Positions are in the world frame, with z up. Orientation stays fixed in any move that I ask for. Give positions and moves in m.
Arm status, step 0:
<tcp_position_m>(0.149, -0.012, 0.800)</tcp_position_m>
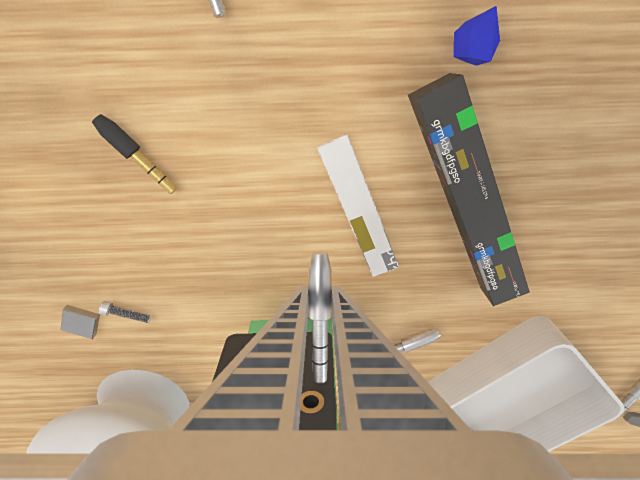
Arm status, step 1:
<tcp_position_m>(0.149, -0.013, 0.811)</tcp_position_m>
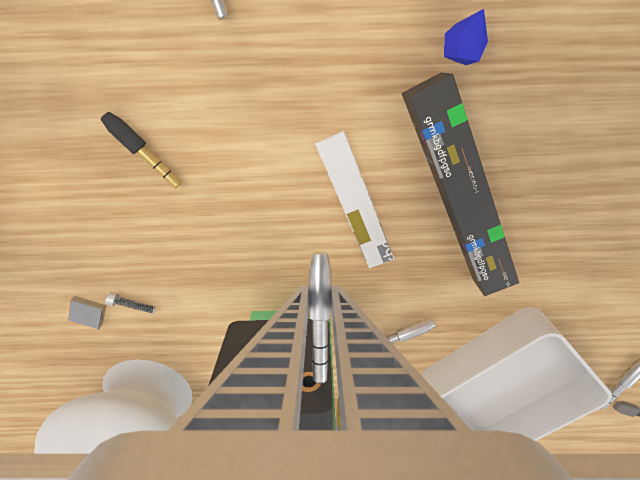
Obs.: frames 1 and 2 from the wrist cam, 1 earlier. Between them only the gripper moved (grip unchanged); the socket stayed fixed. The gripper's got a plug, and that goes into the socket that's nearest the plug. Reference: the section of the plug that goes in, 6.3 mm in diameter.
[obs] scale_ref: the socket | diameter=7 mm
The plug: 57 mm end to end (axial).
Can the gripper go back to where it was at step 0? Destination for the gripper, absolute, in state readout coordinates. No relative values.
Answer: (0.149, -0.012, 0.800)
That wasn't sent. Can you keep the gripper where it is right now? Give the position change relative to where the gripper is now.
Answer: (0.000, 0.000, 0.000)
